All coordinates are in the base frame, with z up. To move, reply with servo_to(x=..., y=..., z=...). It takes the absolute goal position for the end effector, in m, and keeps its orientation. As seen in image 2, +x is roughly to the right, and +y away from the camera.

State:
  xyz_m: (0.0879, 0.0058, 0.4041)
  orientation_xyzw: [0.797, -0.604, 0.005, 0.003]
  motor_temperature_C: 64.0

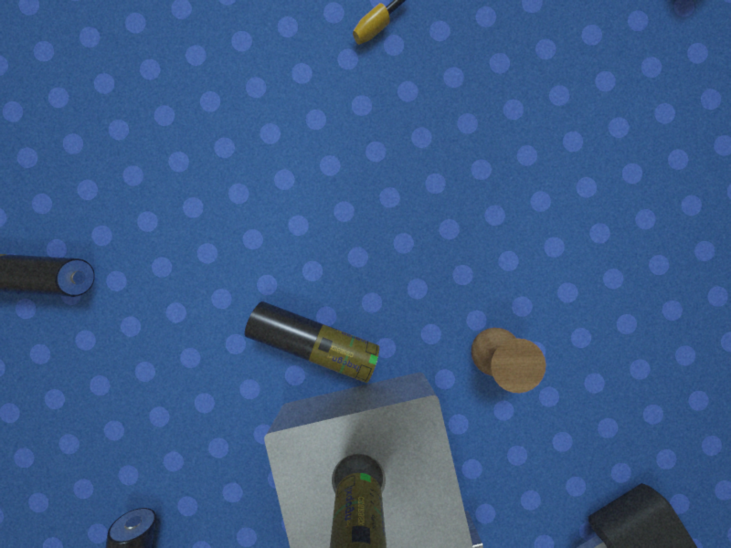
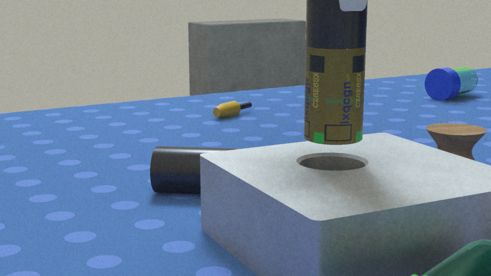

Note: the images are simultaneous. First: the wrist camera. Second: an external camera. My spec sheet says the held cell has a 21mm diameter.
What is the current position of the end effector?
(0.0879, 0.0058, 0.4041)
